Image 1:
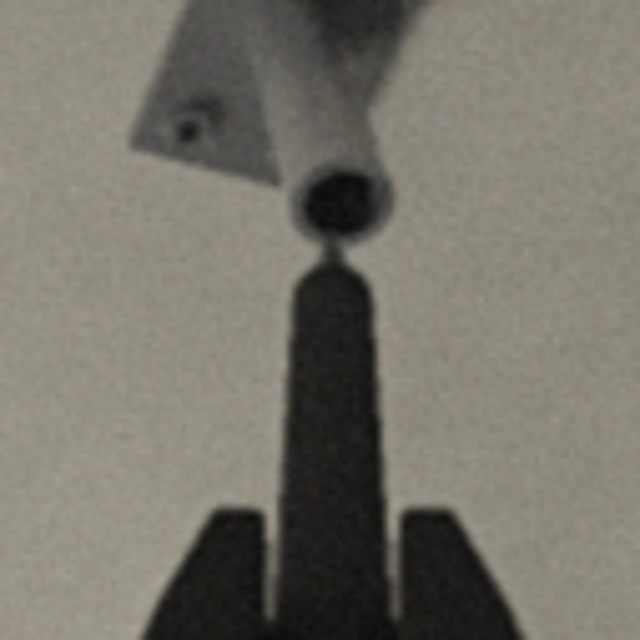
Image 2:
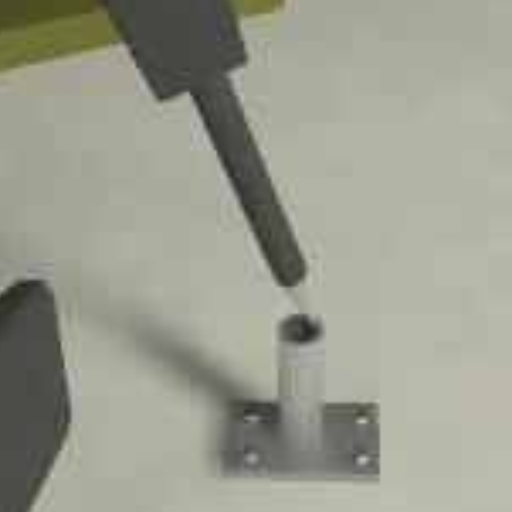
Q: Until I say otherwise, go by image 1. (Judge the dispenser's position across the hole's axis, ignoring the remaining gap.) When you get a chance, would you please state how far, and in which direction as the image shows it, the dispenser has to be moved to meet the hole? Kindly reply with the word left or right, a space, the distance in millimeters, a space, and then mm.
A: right 2 mm

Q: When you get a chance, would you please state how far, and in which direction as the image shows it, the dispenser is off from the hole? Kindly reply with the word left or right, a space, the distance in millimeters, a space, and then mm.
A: left 2 mm

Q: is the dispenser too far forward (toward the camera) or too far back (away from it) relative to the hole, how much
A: too far back, 2 mm

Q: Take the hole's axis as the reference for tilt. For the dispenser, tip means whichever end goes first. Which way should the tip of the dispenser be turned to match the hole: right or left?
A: Left

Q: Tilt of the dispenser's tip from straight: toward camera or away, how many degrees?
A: Away, 20°

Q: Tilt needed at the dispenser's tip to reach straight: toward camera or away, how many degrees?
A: Toward, 20°
